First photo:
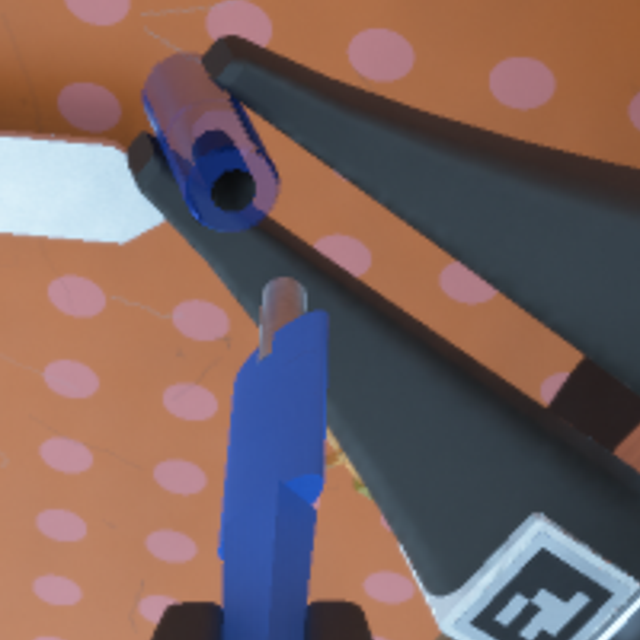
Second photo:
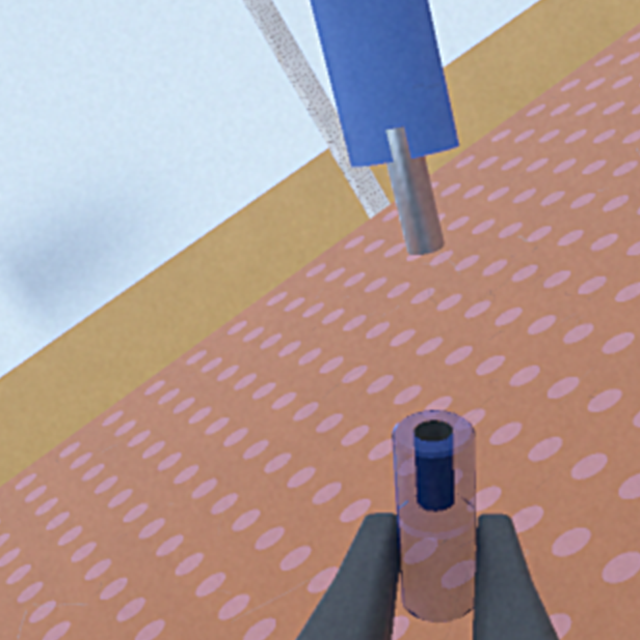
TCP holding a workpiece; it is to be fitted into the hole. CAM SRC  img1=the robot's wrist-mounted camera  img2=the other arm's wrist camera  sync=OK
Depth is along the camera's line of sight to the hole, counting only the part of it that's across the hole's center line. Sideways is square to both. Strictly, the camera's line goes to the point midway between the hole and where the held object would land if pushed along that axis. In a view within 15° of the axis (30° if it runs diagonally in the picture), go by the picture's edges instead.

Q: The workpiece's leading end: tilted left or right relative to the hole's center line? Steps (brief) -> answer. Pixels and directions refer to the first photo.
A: Leading end at (284, 295)
30 mm back along its center line: (271, 502)
If it were straight, that would be at (375, 482)
The difference has a component of 102.5 px left
At about 13.72 px/mm, that's 102.5 / 13.72 = 7.5 mm
Its tail end leans asin(7.5 / 30) = 14° that way, so its leading end points right
Answer: Right

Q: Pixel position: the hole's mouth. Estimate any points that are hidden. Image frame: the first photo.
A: (233, 190)

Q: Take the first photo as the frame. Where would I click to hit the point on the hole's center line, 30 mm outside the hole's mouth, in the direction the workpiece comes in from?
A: (309, 346)

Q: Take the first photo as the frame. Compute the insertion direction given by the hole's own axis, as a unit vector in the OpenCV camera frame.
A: [-0.25, -0.54, 0.80]

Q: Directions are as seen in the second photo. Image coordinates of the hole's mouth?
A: (433, 430)

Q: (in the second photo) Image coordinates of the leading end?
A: (426, 249)

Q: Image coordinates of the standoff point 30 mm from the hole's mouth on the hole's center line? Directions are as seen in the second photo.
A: (423, 160)

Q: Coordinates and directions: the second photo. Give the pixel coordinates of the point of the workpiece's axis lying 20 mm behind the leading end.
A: (377, 37)

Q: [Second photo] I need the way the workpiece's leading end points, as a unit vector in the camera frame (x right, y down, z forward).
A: [0.20, 0.88, 0.43]

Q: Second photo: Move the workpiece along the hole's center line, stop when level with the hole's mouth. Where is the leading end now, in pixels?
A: (433, 430)

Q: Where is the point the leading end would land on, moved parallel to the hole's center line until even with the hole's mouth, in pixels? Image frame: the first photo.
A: (233, 190)

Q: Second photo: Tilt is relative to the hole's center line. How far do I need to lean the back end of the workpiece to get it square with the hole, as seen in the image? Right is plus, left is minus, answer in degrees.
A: 11°
